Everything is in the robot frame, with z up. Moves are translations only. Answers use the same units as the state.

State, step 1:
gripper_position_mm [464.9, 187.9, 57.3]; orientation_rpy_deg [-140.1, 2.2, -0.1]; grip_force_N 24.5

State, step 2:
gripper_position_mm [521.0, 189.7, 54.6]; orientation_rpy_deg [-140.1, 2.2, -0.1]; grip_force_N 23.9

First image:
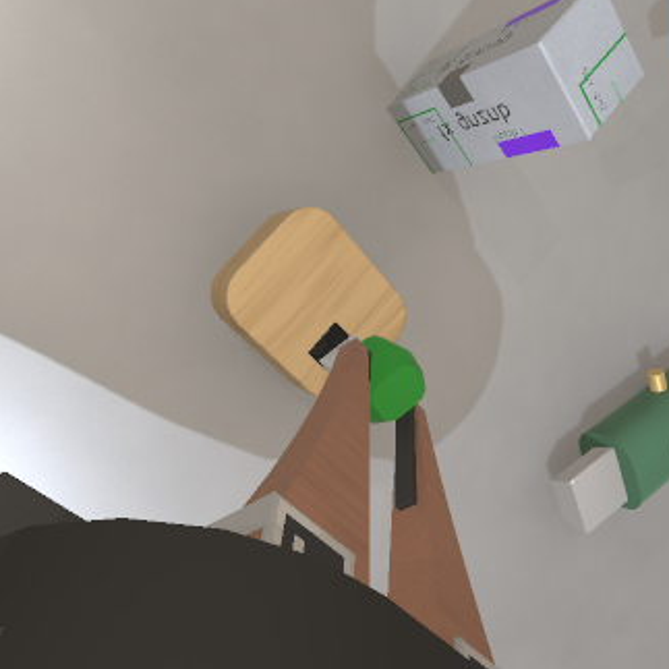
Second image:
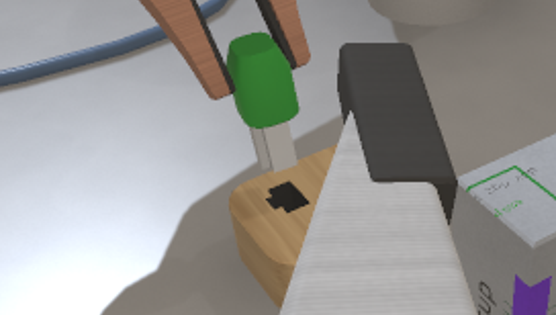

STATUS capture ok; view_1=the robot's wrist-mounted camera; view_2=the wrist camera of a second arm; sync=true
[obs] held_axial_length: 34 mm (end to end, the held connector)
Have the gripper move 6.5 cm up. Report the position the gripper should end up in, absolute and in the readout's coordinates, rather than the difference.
[521.0, 189.7, 119.6]
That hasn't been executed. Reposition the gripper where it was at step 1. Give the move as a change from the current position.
[-56.1, -1.8, 2.7]
